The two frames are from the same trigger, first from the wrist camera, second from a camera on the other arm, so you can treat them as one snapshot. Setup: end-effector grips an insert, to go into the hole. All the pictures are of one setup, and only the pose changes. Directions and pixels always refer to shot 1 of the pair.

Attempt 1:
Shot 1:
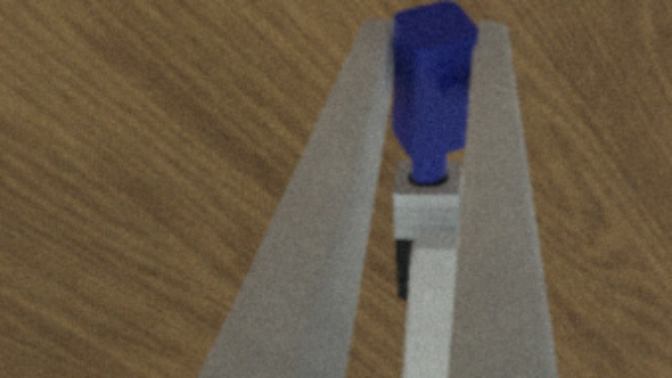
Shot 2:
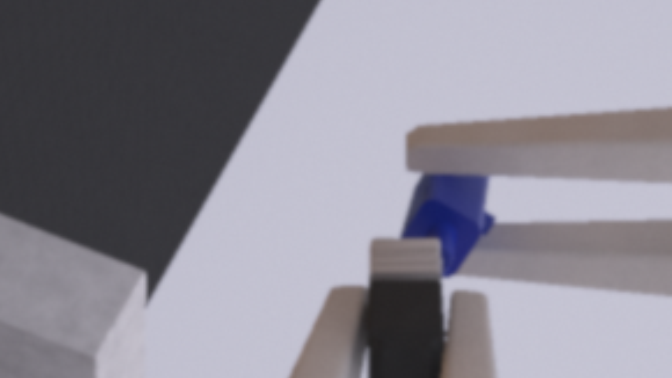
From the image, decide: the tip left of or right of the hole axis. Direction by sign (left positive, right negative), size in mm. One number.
-0.1

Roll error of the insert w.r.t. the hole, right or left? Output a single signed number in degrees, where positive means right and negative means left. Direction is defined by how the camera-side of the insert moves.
+29.2

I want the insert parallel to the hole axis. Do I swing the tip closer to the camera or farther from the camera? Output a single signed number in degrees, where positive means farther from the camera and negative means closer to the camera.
-7.1

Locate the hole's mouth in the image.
(428, 177)

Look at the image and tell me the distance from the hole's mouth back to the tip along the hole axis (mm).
3.8

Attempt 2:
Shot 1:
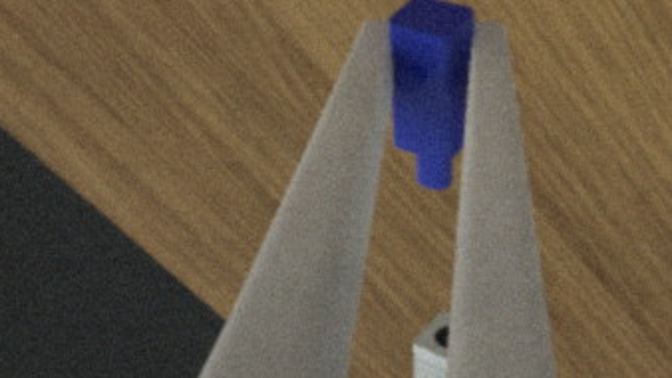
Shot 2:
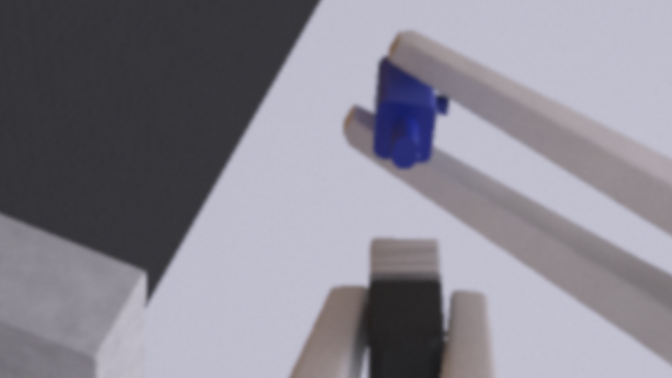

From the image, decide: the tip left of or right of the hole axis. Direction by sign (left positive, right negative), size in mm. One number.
+2.6

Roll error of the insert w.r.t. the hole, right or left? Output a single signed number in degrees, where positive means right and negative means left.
+6.3

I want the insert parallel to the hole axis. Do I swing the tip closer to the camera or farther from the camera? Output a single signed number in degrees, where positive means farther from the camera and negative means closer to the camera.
0.0

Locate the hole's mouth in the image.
(453, 338)

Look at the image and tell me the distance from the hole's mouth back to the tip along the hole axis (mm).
32.2

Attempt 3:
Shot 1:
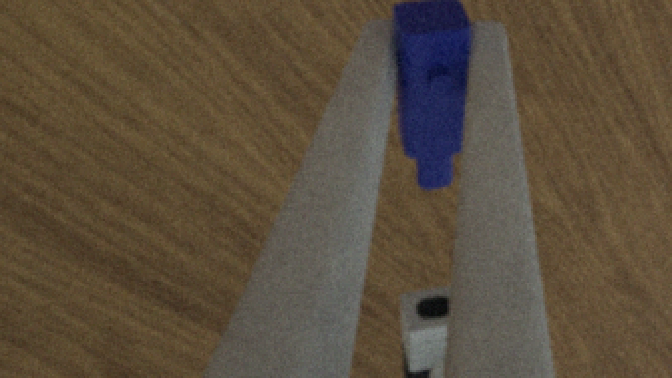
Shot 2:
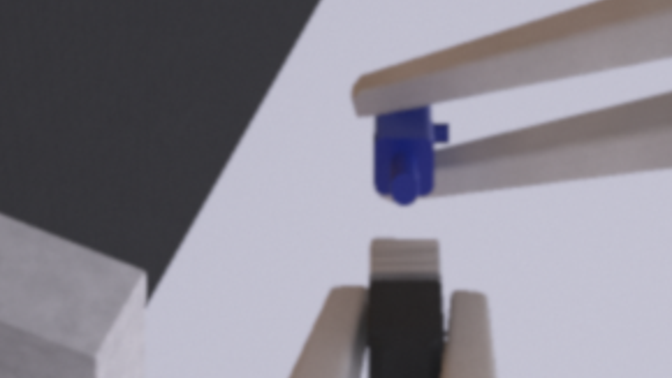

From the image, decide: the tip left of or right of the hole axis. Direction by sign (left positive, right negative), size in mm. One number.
-0.4

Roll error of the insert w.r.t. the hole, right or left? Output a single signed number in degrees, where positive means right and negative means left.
0.0

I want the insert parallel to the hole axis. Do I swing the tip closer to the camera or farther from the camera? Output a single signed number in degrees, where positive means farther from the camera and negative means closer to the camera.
+0.1

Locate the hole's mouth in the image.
(435, 307)

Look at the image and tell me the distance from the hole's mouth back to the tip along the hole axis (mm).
26.6
